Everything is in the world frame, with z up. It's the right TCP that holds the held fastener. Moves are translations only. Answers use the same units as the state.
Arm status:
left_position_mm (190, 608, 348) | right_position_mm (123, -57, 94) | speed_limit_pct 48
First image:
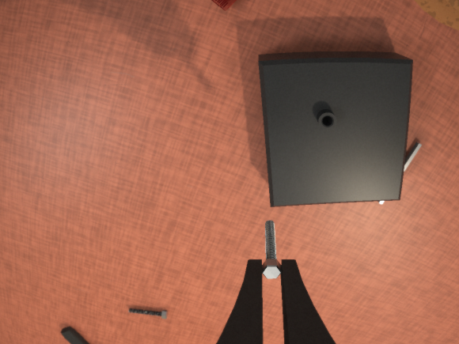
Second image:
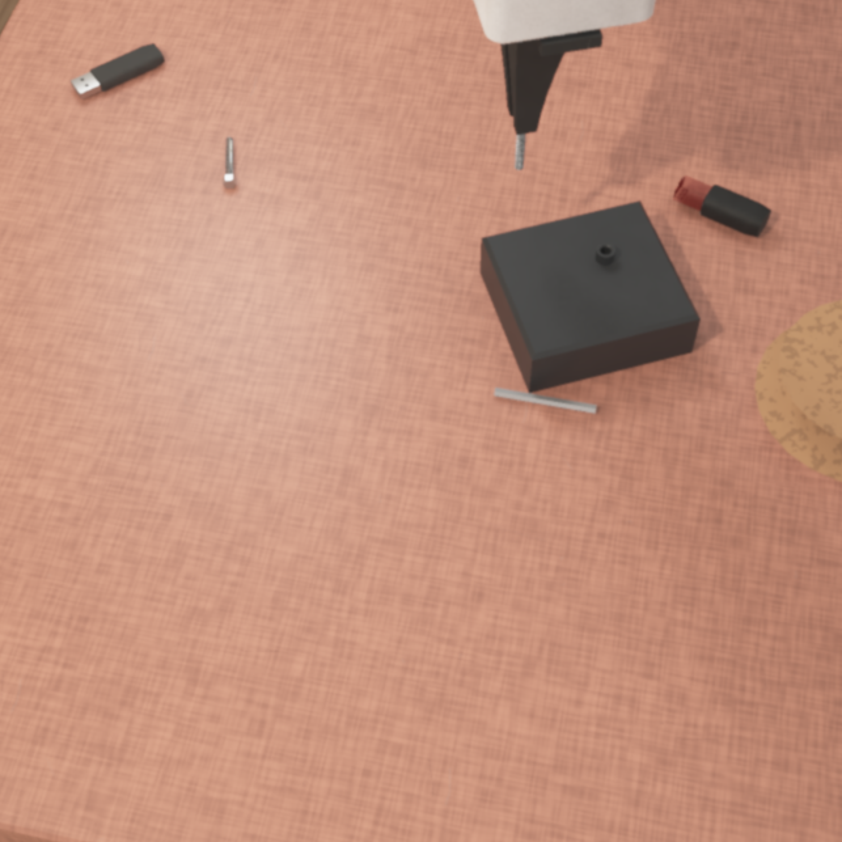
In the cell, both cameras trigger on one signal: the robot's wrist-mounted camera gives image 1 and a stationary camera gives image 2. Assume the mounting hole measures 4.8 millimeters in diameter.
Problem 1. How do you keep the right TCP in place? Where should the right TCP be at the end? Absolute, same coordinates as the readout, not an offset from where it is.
(123, -57, 94)
